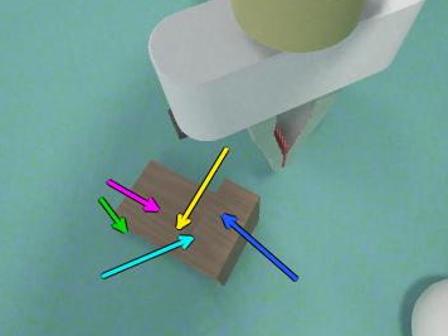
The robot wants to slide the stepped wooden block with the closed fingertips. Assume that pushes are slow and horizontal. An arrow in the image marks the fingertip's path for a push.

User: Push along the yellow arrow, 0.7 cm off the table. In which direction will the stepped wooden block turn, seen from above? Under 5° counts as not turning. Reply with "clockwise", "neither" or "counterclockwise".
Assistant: counterclockwise

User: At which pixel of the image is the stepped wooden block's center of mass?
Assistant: (207, 227)

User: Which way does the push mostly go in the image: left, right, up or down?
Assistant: down

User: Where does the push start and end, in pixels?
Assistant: From (226, 149) to (179, 227)
